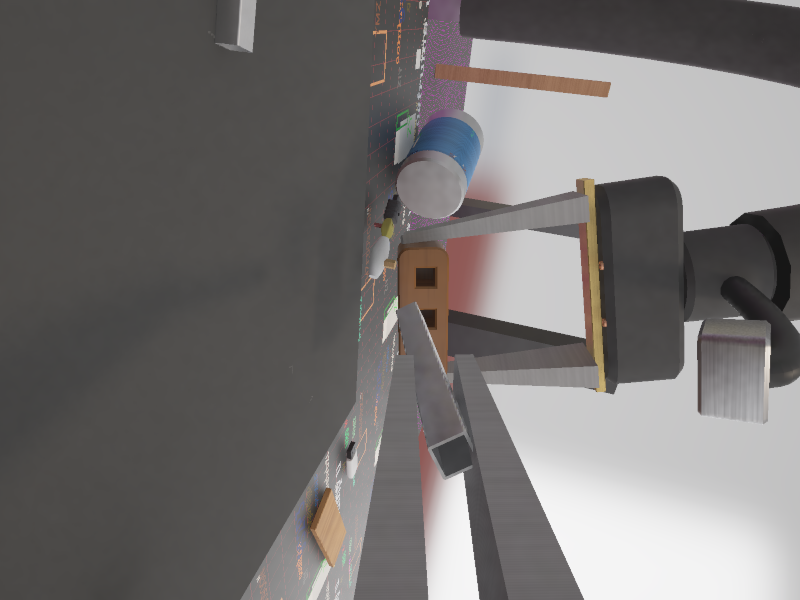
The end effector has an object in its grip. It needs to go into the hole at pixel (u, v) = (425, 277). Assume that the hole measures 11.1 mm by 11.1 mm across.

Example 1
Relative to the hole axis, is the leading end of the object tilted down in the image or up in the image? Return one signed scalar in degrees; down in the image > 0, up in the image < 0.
0
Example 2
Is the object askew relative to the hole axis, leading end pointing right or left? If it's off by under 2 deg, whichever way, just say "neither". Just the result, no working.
Left
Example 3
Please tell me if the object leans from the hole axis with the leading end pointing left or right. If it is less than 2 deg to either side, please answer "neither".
Left
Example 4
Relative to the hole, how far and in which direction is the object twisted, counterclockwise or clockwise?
It's twisted 24° counterclockwise.
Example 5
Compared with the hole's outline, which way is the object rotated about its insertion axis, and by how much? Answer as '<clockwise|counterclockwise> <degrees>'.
counterclockwise 24
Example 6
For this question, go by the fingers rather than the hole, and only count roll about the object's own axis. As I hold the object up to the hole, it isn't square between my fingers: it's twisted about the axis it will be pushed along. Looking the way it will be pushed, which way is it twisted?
Counterclockwise
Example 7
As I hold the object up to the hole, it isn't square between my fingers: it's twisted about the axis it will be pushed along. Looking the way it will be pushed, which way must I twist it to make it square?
Clockwise
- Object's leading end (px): x=410, y=315
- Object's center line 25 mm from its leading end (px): x=416, y=334
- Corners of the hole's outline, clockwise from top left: x=416, y=268, x=435, y=268, x=435, y=286, x=416, y=287
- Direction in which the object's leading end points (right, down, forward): [-0.08, -0.27, 0.96]
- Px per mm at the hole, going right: 1.7
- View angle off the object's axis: 18 deg
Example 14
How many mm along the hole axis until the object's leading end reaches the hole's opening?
Hard to tell when looking along the axis: probably 47 to 77 mm. A look from the side would settle it.
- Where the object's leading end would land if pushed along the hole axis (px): x=407, y=279
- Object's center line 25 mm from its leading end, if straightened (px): x=411, y=334
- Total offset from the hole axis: 10.8 mm
